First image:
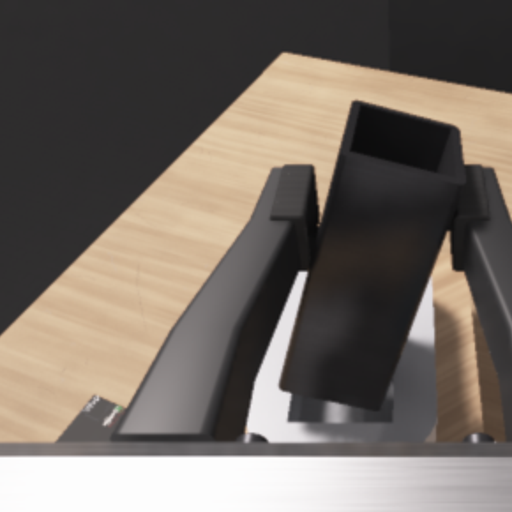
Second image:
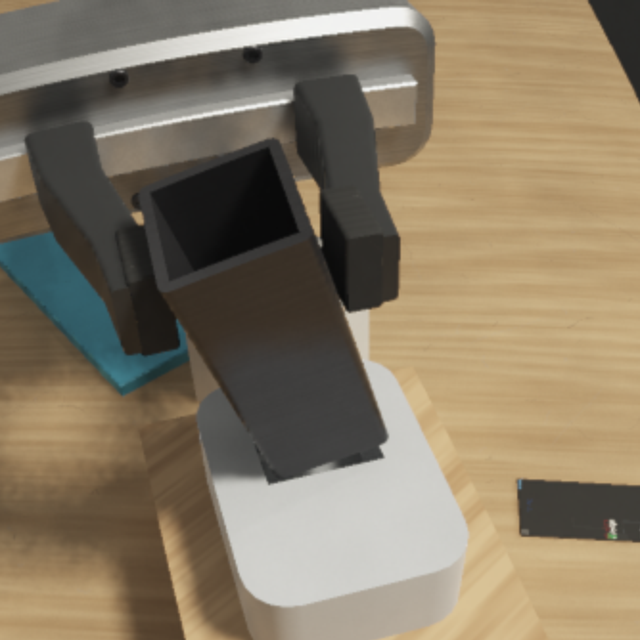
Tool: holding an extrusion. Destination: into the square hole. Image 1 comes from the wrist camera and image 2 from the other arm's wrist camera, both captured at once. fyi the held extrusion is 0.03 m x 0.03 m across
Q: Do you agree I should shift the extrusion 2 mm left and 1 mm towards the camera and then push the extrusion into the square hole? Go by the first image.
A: Not yet. That move goes the wrong way. Tilt the extrusion's top 17° left and 7° towards the camera, pivoting on its lower end. Twist it 3° counterclockwise, as seen from its top. Move the extrusion 2 mm right and 1 mm towards the camera. Then guide it straight in.

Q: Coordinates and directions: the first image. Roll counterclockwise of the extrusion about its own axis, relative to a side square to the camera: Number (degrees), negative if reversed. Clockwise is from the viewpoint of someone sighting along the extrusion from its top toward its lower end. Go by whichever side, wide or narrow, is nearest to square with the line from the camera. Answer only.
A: 6
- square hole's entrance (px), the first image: (344, 373)
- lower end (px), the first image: (336, 358)
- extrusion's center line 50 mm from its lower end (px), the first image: (377, 226)
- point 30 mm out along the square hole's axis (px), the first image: (337, 312)
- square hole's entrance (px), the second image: (310, 429)
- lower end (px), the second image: (318, 412)
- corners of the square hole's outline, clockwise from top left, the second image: (240, 402), (349, 379), (385, 458), (267, 485)
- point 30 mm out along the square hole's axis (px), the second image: (306, 342)
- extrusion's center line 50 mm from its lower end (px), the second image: (262, 295)
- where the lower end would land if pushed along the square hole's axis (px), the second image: (318, 430)
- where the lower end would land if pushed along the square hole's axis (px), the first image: (338, 370)

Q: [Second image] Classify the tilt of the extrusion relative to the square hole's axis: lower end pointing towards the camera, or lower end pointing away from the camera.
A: away

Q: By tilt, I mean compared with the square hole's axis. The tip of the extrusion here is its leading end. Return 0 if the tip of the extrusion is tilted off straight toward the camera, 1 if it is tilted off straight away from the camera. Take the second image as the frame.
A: 1
